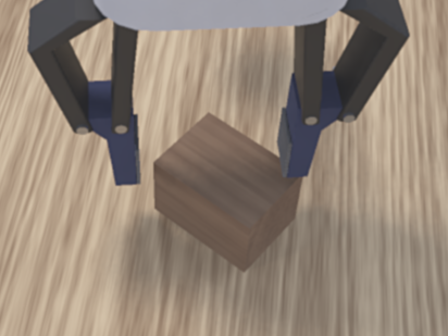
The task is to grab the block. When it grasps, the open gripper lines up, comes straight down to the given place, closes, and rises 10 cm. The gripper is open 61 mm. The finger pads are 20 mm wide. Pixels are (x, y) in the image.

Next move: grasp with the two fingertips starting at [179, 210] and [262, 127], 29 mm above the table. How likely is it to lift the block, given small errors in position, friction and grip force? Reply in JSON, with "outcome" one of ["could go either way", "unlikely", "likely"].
{"outcome": "likely"}
